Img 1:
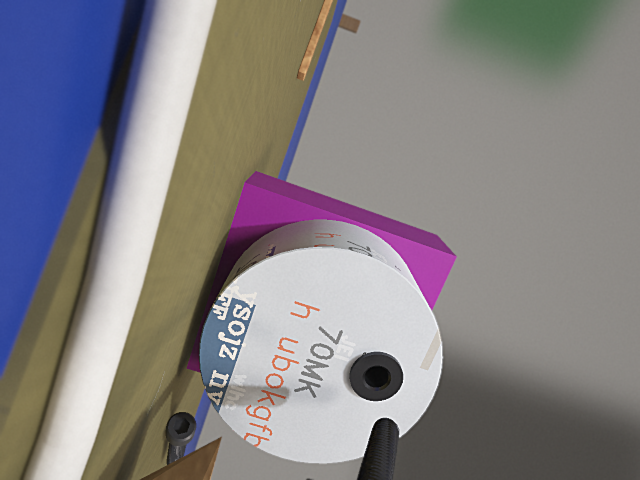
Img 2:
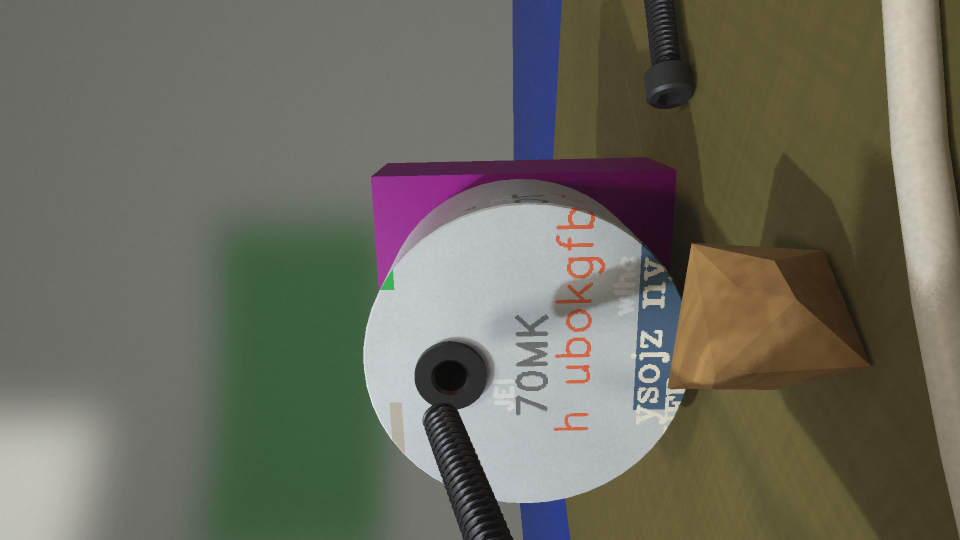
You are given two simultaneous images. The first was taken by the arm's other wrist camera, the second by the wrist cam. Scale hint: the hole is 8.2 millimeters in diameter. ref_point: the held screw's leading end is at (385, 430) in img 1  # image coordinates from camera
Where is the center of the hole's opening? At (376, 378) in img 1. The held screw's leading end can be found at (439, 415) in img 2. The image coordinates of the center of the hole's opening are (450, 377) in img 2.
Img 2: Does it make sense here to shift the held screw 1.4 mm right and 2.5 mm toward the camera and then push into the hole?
No. That move goes the wrong way. Swing the held screw's rear end 19.6 degrees left and 9.5 degrees toward the camera, pivoting on its tip. Shift the held screw 1.4 mm right and 2.5 mm away from the camera. Then slide it straight in.
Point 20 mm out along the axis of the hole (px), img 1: (384, 416)
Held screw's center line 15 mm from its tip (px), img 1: (381, 452)
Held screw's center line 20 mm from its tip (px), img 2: (467, 487)
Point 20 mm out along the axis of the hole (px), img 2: (446, 420)
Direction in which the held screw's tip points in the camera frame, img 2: [-0.31, -0.45, 0.84]
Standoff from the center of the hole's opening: 22.5 mm
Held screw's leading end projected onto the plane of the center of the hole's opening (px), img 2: (445, 368)
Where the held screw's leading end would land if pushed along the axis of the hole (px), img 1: (376, 385)
